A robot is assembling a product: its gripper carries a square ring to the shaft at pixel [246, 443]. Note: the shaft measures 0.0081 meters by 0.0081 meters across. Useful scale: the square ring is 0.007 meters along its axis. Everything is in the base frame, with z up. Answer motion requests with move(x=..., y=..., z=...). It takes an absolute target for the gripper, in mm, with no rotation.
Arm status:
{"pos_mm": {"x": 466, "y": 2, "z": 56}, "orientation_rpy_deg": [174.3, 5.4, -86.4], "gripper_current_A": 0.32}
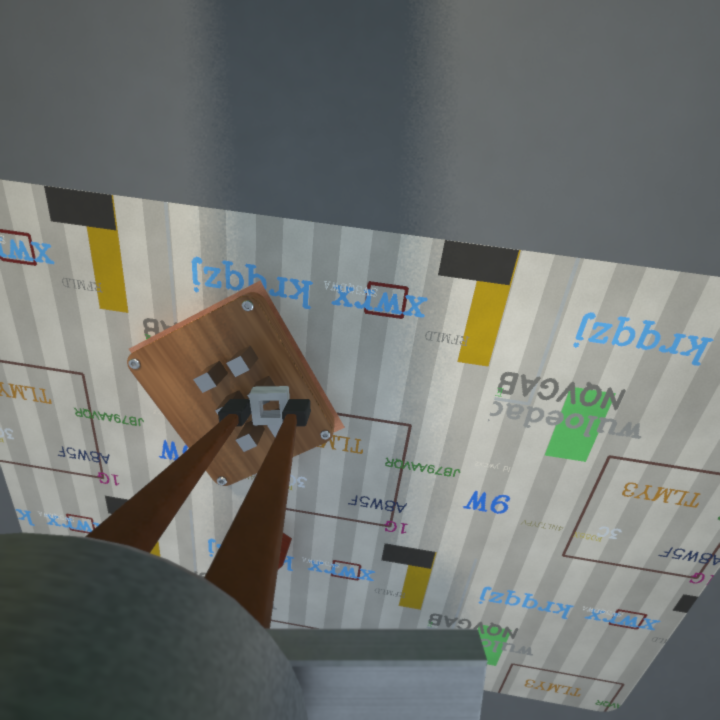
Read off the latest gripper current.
0.32 A
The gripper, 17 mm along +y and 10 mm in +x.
move(x=476, y=19, z=56)
